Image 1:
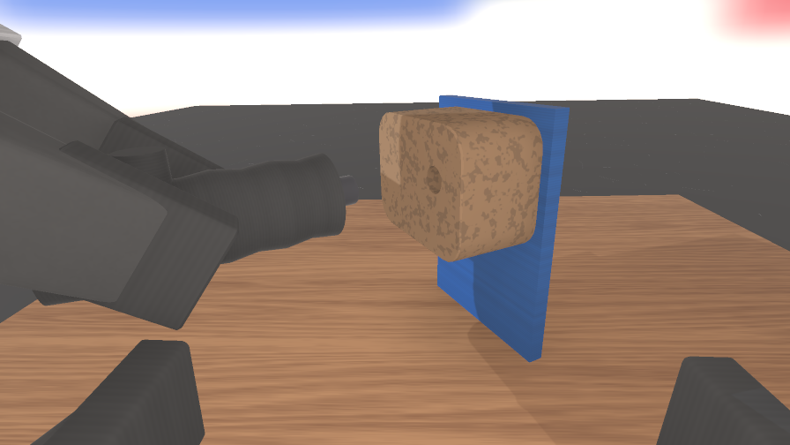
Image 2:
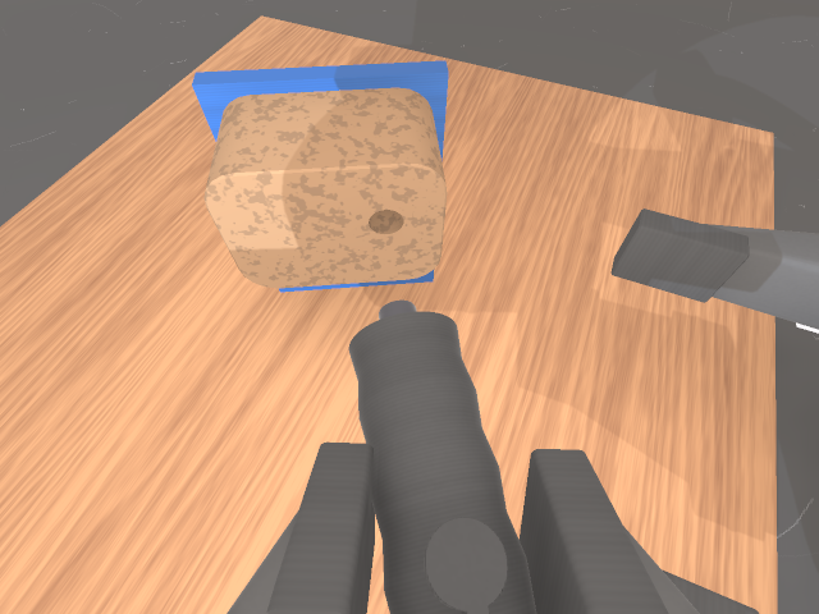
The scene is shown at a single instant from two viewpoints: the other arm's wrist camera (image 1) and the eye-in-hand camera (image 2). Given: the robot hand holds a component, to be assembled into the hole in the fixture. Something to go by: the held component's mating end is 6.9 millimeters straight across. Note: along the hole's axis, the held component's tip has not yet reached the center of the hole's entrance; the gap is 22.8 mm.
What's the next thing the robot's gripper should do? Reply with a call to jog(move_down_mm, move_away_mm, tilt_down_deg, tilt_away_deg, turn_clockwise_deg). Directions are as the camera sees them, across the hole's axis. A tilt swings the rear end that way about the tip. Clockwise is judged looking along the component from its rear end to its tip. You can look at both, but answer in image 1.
jog(1.0, 1.1, -2, 6, 0)
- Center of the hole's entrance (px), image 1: (433, 180)
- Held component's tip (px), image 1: (352, 189)
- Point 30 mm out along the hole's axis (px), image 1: (322, 198)
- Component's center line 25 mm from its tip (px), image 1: (244, 211)
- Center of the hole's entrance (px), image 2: (386, 222)
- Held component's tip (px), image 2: (396, 310)
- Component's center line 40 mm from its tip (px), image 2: (452, 558)
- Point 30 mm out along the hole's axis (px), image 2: (395, 349)
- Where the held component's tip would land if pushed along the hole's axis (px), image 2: (389, 218)
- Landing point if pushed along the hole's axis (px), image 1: (435, 176)
